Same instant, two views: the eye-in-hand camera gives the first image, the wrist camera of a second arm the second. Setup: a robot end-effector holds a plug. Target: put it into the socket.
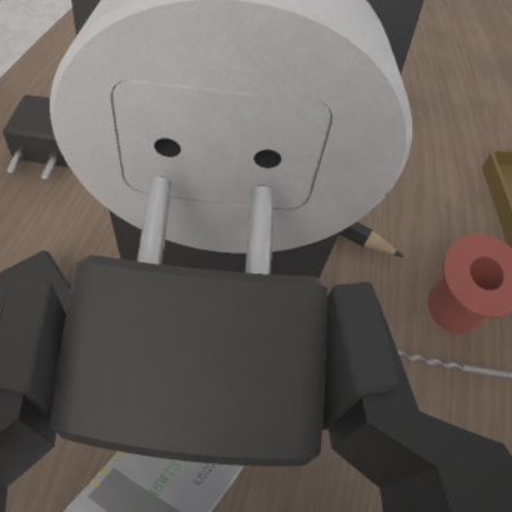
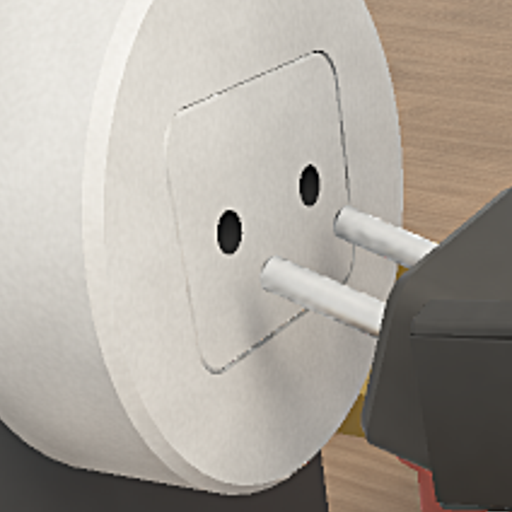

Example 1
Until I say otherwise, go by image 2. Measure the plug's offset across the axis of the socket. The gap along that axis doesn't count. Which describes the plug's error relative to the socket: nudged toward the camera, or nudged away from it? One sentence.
It's nudged away from the camera.

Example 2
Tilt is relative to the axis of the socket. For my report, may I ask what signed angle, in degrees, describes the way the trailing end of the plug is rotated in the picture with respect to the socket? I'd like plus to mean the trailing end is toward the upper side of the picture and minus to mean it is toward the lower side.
-16°

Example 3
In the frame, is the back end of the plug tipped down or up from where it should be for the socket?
down

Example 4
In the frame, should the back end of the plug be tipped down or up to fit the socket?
up

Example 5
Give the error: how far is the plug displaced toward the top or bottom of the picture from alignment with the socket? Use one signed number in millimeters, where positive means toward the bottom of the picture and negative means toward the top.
+3.8 mm

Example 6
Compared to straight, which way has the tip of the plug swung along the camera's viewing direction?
Toward the camera

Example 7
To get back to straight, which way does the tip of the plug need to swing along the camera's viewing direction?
Away from the camera
